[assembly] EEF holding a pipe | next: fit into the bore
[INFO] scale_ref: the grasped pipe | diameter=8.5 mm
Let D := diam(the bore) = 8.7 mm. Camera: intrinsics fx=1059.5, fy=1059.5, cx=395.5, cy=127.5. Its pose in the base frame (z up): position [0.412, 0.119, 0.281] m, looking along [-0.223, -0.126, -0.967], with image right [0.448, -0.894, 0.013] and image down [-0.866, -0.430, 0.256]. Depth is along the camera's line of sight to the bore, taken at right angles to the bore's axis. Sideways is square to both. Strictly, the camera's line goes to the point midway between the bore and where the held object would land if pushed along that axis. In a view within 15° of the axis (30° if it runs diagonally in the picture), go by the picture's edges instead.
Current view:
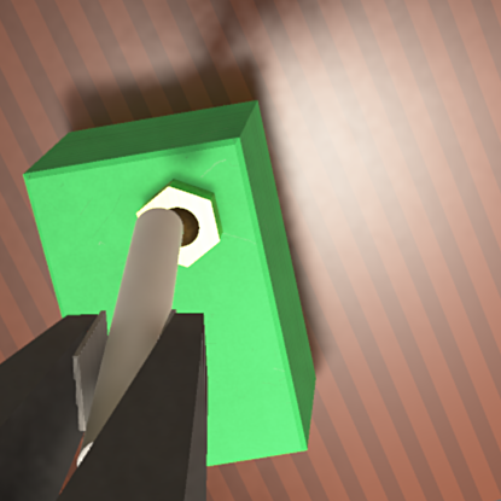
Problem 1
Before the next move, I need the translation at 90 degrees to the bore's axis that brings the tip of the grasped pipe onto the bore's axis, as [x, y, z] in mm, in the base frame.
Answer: [-6.8, -2.6, 0.0]
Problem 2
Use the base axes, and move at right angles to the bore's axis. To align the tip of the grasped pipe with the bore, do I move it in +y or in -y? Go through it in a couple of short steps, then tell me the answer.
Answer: Move right ≈ 3.0 mm, along [-0.06, -1.00, 0.00]
Move away from the camera ≈ 6.6 mm, along [-1.00, 0.06, 0.00]
y: 3.0 × -1.0 + 6.6 × 0.06 = -2.6 mm
Answer: -y
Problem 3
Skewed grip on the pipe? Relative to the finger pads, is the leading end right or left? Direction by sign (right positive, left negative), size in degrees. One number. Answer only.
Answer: -6
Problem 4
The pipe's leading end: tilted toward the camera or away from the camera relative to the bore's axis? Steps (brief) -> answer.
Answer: If it were straight, the pipe would be seen about 23° from end-on
It's seen about 26° from end-on
Its rear end leans 26 - 23 = 3° away from the camera, so its leading end points toward the camera
Answer: Toward
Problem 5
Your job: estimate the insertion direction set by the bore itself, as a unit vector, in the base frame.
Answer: [0.00, 0.00, -1.00]
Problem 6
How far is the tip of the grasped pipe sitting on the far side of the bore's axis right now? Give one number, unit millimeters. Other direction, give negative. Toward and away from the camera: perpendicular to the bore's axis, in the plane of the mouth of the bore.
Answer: -6.6
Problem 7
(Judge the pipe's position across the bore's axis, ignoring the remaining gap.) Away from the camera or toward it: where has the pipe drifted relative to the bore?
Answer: Toward it
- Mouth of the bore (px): (178, 227)
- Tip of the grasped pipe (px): (158, 228)
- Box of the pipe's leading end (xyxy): [134, 207, 182, 249]
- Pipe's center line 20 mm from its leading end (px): (148, 283)
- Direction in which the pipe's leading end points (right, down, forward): [-0.12, -0.35, 0.93]
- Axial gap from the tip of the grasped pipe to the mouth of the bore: 20.5 mm
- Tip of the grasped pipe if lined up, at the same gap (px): (157, 266)
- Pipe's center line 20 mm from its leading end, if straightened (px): (133, 272)
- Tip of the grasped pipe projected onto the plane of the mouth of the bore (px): (180, 192)
